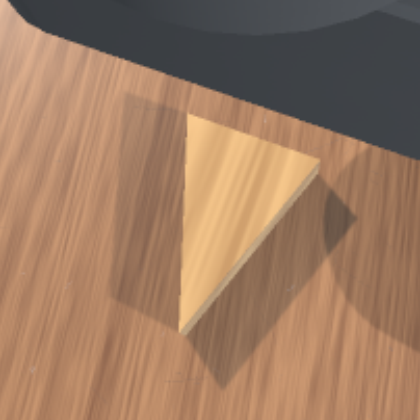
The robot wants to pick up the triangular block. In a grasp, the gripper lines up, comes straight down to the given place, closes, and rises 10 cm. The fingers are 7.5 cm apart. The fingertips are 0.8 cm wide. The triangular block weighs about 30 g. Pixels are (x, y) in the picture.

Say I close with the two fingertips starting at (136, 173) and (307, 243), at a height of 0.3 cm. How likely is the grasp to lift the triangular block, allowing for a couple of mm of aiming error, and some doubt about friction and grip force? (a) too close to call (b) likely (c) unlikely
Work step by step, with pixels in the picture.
Way in: clear.
The fingers overlap it by 2.0 cm from their tips.
Width at the pads: 4.1 cm
Once gripped, the pads press on it about 20° from head-on.
Weight: about 30 g
Center of mass: (231, 203), 0.2 cm horizontally from the middle of where it's gripped
The pads can hold that.
Answer: b
